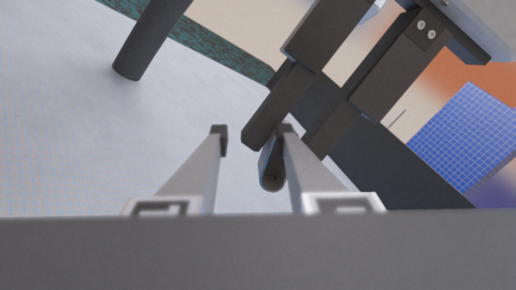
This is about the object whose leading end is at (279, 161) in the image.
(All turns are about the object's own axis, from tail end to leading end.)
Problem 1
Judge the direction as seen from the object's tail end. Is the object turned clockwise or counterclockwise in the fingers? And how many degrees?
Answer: clockwise, 19 degrees

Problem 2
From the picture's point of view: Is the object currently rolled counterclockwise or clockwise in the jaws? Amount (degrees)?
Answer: counterclockwise, 19 degrees

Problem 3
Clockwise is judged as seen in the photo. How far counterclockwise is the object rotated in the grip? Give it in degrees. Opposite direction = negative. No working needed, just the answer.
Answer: 19

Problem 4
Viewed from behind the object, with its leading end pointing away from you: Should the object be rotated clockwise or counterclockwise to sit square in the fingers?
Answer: counterclockwise
